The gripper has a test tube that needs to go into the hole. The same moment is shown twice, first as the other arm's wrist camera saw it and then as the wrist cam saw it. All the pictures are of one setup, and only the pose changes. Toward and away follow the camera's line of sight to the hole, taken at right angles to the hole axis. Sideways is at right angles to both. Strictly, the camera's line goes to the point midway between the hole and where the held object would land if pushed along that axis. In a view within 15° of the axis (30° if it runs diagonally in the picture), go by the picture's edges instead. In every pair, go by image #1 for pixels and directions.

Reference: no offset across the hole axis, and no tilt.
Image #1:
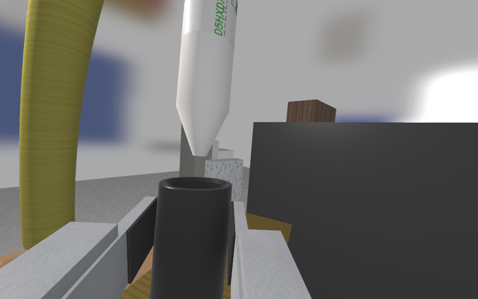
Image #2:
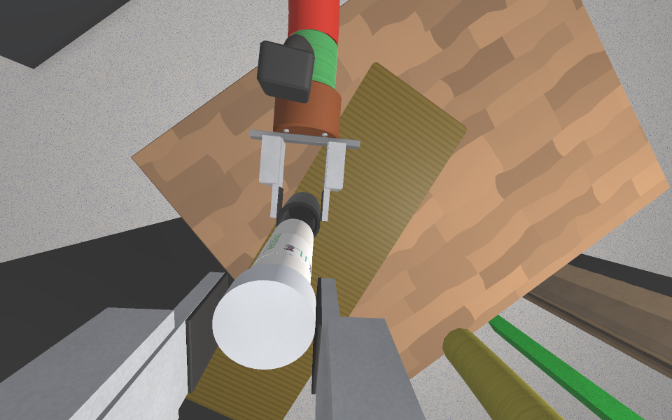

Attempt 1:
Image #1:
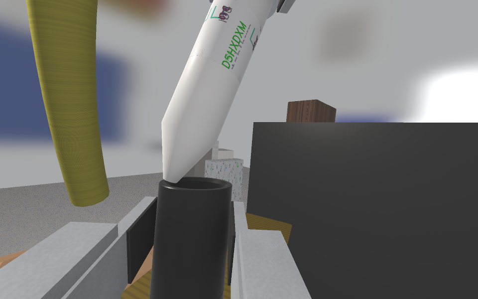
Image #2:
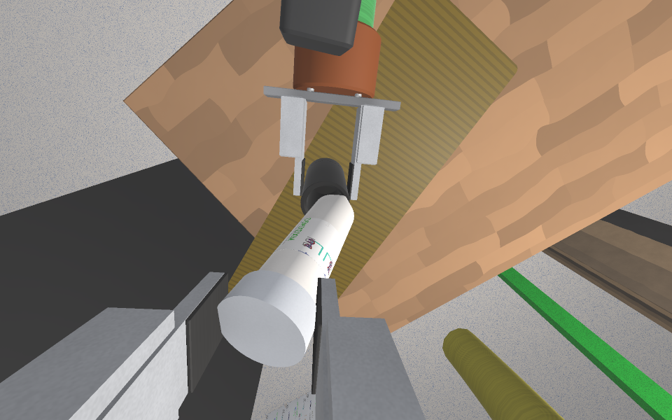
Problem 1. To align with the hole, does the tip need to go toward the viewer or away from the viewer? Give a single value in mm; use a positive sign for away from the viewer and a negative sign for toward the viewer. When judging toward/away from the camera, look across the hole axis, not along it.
+3.0
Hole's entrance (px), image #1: [197, 182]
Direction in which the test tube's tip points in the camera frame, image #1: [-0.37, 0.93, -0.04]

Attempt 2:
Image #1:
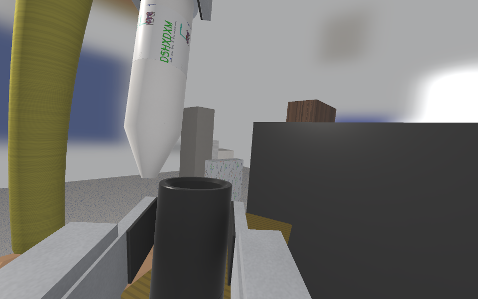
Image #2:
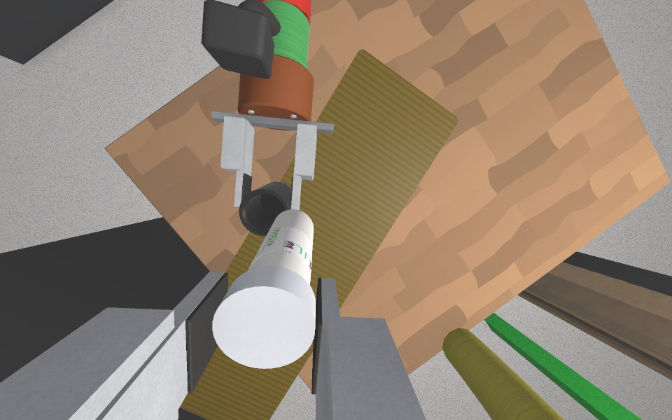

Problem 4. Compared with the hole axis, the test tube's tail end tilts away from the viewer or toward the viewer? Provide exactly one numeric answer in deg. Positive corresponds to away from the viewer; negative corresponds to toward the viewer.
+5
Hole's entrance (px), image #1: [197, 182]
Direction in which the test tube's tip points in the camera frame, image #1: [-0.07, 0.99, -0.10]

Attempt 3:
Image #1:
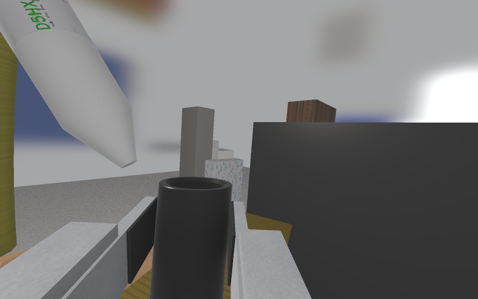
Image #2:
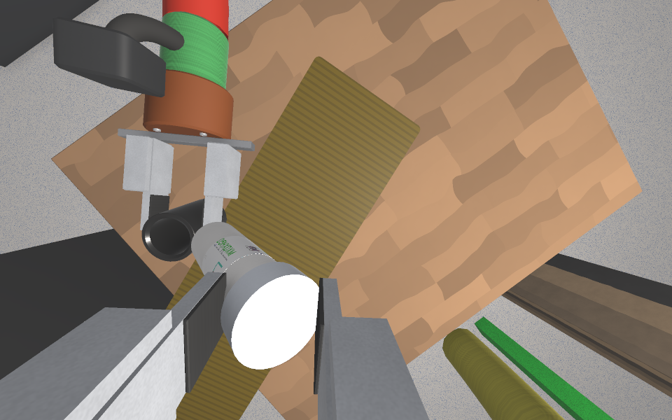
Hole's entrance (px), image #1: [197, 182]
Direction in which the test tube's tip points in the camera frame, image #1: [0.49, 0.87, 0.06]

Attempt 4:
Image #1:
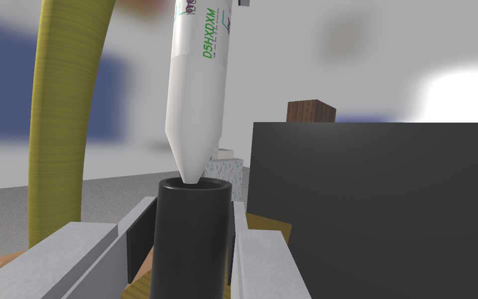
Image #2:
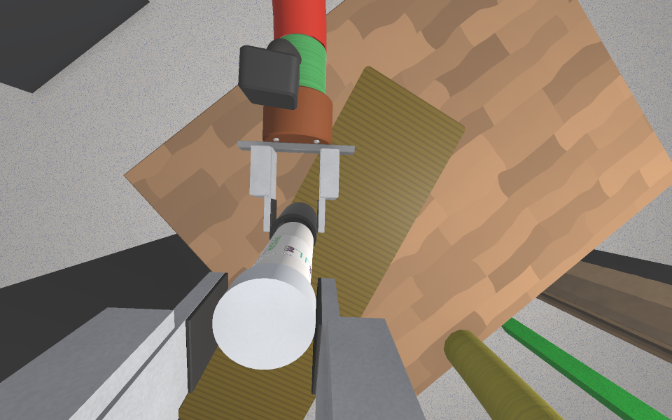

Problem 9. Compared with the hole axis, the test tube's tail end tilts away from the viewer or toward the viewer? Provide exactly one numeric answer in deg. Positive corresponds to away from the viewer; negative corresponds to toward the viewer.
0

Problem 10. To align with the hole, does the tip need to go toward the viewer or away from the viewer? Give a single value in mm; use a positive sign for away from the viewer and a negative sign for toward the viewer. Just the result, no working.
+3.8
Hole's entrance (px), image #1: [197, 182]
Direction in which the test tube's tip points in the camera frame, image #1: [-0.08, 1.00, -0.01]

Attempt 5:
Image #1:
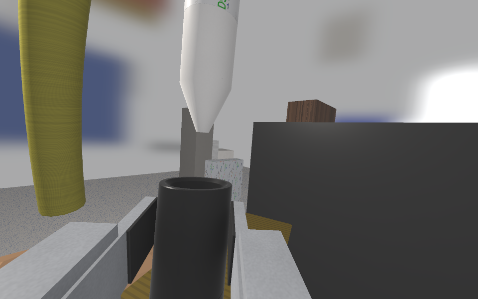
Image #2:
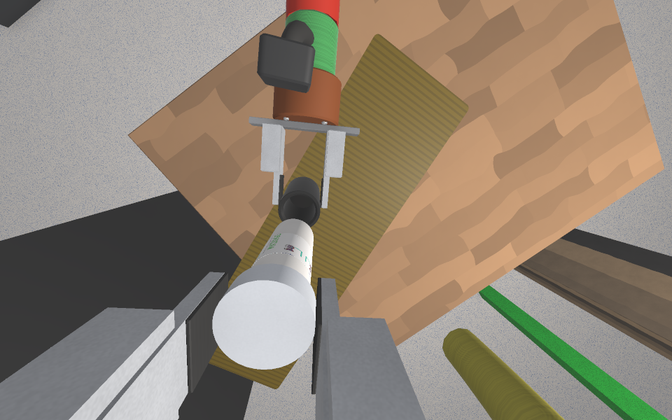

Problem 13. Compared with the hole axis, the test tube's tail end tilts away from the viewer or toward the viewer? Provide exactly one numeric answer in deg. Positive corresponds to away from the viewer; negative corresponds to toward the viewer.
-7

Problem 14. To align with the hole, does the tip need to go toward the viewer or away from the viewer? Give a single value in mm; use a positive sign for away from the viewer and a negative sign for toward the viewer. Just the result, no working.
-5.1
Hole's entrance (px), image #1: [197, 182]
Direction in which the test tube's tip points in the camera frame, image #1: [-0.10, 0.99, 0.11]
